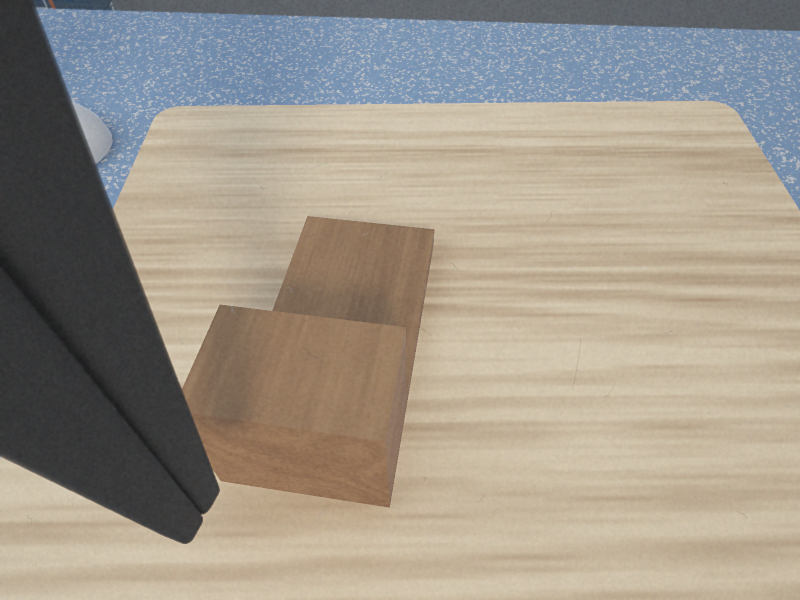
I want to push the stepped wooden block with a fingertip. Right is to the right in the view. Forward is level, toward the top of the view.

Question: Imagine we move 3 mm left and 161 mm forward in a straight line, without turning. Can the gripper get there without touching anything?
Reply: Yes
